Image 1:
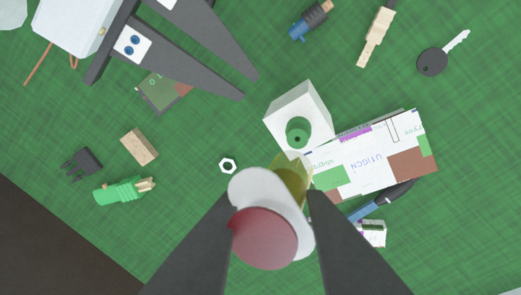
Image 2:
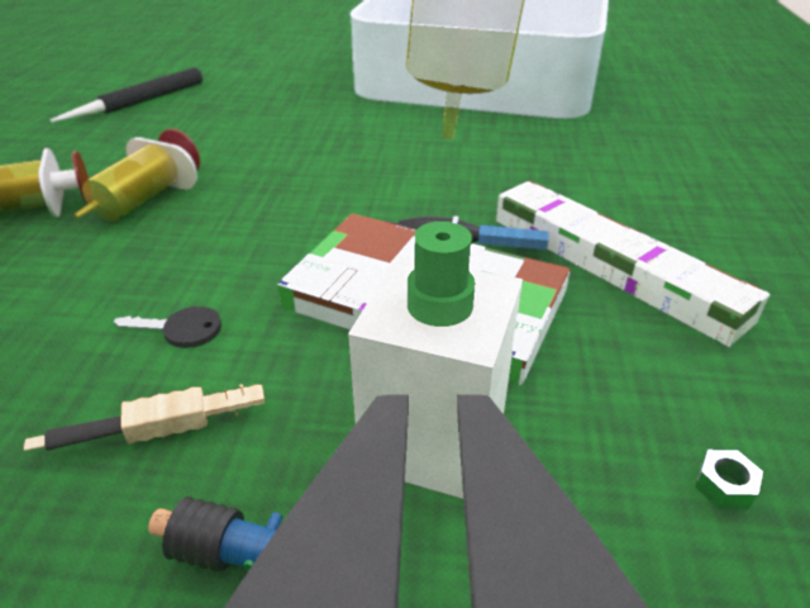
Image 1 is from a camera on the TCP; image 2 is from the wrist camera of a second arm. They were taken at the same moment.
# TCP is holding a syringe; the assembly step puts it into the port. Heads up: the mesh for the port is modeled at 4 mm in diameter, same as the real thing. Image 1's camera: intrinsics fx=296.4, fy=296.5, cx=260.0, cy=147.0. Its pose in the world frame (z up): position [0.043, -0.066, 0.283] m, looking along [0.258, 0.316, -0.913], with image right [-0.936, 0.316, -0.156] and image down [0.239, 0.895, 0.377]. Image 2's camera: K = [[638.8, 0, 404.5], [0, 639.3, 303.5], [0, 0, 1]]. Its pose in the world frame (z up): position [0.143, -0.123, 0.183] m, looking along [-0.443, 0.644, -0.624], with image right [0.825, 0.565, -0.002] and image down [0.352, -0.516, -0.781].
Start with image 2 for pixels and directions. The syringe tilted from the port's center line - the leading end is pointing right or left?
Left
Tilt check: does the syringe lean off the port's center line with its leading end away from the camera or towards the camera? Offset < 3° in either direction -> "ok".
Away
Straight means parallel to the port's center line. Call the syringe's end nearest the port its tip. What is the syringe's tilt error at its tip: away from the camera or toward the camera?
The tip is off by 6° away from the camera.
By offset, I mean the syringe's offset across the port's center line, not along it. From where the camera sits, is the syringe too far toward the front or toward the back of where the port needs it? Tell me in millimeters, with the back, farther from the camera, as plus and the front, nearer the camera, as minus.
+2 mm
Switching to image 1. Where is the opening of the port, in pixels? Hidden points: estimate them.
[297, 139]
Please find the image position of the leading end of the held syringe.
[297, 157]
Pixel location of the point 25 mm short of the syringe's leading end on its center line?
[289, 176]
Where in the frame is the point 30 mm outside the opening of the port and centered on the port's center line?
[295, 156]
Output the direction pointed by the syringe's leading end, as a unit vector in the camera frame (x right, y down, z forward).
[0.29, -0.37, 0.88]
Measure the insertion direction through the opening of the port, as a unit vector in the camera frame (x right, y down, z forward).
[0.16, -0.38, 0.91]
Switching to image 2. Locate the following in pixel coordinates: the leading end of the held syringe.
[447, 136]
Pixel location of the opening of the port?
[442, 236]
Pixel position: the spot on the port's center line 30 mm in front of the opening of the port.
[447, 128]
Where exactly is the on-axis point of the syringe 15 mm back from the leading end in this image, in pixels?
[456, 76]
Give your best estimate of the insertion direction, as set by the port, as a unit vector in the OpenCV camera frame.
[0.00, 0.78, 0.62]
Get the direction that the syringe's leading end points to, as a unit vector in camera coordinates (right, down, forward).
[-0.08, 0.71, 0.70]
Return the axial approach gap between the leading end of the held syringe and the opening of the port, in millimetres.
27
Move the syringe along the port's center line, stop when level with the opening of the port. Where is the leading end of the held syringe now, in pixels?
[443, 232]
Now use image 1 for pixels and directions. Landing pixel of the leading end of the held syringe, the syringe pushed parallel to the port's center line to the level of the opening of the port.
[299, 141]
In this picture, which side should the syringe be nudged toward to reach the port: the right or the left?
It should be nudged toward the left.
